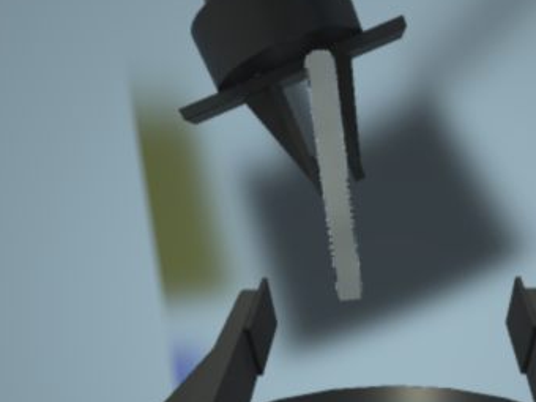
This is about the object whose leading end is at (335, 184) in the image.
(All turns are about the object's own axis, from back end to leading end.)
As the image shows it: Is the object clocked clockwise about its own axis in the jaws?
yes
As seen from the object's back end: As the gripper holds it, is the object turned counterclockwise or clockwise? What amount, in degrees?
16° counterclockwise
